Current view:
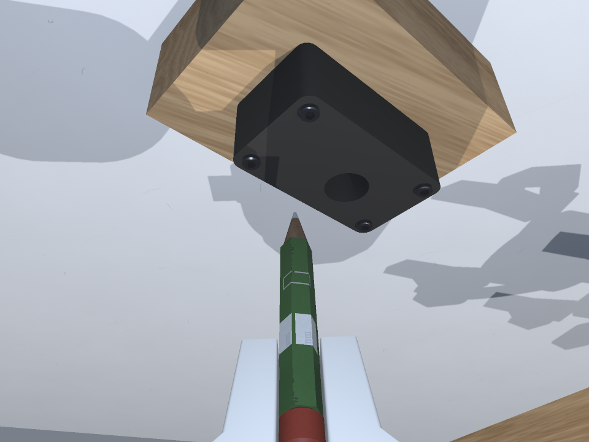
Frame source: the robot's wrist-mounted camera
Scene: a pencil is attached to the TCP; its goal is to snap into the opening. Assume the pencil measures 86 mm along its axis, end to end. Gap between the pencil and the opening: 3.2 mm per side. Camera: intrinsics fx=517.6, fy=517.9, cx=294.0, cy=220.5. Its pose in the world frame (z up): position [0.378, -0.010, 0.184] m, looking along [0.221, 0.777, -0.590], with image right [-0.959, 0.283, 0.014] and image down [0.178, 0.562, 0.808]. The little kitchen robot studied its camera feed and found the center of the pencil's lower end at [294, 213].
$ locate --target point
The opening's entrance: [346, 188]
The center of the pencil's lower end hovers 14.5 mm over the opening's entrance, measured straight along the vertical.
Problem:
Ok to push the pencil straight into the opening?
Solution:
Not yet. Tilt the pencil's back end 20° away from the viewer, pivoting on its leading end. Shift the pencil 17.9 mm to the right and 6.4 mm away from the viewer. Then slide it straight in.

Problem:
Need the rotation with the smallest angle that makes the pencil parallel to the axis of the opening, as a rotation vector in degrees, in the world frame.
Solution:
[-19, 6, 0]

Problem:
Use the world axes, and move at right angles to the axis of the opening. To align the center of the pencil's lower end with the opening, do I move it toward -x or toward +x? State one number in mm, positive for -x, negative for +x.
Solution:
16.2

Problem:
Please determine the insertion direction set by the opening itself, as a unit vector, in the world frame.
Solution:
[0.00, 0.00, -1.00]

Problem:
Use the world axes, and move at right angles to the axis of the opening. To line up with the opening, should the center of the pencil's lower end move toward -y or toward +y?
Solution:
+y
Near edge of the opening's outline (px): [346, 173]
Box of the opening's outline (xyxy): [324, 173, 369, 201]
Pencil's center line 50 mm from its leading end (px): [298, 322]
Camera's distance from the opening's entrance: 18.3 cm
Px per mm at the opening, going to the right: 2.9
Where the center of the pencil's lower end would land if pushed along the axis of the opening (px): [294, 179]
